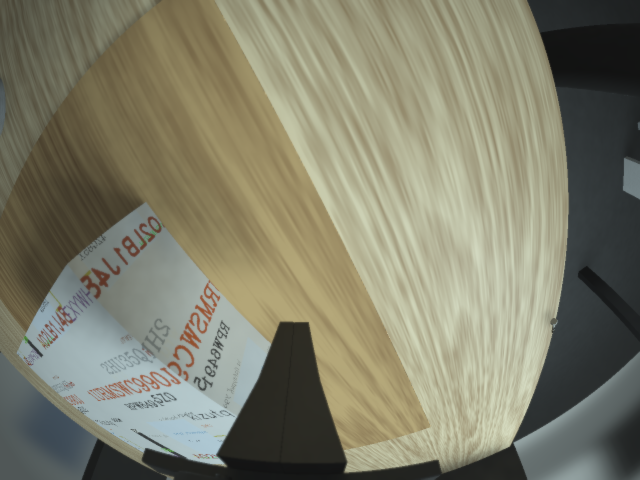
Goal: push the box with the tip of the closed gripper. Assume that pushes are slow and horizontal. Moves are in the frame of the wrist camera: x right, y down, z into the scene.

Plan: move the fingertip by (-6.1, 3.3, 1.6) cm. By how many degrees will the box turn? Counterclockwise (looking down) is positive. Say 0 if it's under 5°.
0

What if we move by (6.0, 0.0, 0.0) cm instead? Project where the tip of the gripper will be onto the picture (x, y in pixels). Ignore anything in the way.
(418, 328)

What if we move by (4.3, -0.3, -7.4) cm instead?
(452, 412)

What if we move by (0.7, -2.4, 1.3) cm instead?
(310, 278)
